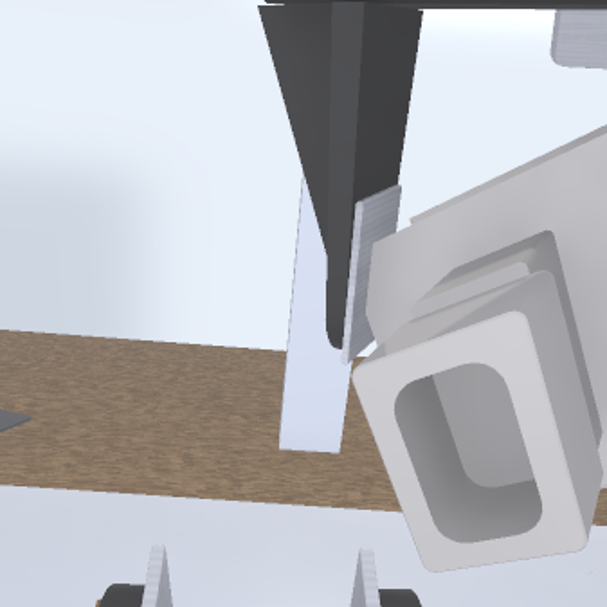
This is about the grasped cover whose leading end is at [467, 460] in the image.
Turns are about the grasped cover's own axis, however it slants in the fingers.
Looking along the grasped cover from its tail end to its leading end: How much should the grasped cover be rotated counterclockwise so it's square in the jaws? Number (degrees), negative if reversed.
+28.7
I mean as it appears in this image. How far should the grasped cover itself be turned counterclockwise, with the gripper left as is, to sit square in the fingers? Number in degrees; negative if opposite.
-28.7
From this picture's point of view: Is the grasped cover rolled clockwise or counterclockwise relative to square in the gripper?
counterclockwise
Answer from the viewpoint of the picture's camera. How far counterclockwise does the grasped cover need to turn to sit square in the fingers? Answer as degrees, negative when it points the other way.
-28.7
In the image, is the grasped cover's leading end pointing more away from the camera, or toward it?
toward
